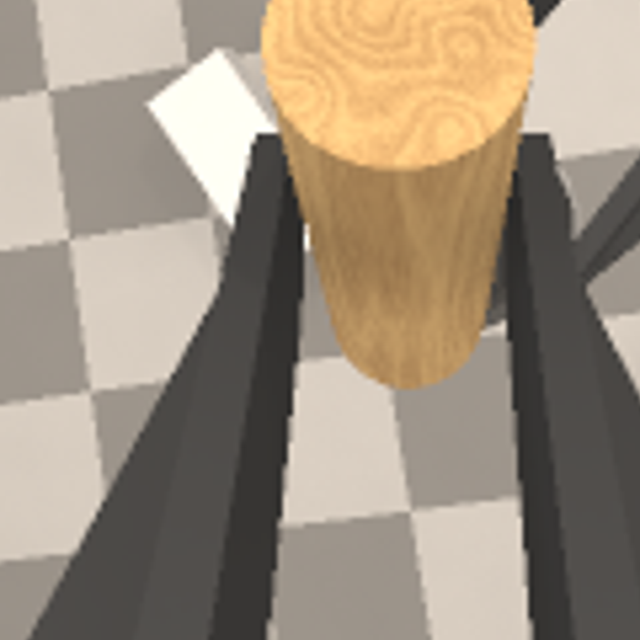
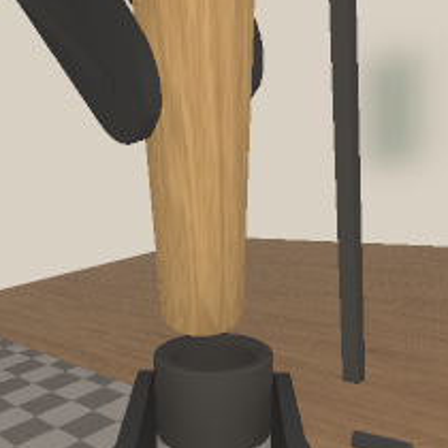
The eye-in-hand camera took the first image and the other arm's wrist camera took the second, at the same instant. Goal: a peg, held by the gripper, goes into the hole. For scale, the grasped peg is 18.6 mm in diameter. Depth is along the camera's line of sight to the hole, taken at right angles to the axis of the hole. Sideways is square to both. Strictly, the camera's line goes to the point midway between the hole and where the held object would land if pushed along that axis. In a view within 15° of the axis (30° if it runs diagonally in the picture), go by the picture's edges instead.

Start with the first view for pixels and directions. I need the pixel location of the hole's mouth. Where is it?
(451, 231)

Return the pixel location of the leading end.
(408, 309)

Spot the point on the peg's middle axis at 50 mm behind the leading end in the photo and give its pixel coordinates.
(403, 178)

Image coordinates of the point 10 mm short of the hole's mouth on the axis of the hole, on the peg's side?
(430, 236)

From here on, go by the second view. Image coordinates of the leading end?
(202, 308)

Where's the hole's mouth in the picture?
(213, 350)

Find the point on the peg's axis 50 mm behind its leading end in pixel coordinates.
(195, 80)

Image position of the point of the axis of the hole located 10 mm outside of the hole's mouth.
(212, 305)

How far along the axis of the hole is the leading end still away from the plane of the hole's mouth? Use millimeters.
6.8 mm

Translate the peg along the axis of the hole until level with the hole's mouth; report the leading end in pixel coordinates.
(202, 336)

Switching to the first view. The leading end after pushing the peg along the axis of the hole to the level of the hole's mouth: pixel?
(423, 303)

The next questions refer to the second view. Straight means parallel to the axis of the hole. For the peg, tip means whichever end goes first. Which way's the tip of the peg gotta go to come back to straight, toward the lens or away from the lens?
Toward

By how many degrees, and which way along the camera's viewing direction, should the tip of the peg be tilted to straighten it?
25° toward the camera

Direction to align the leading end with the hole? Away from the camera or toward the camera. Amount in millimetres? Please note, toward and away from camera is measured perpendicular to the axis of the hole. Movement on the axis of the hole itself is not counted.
Toward, 9.4 mm

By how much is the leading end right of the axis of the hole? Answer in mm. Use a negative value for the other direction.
-2.3

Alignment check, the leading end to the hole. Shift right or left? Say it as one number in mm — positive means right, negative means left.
2.3

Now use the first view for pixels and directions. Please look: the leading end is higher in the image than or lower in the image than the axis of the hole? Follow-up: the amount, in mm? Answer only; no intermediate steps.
Lower, 7.3 mm

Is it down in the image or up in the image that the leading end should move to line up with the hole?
Up
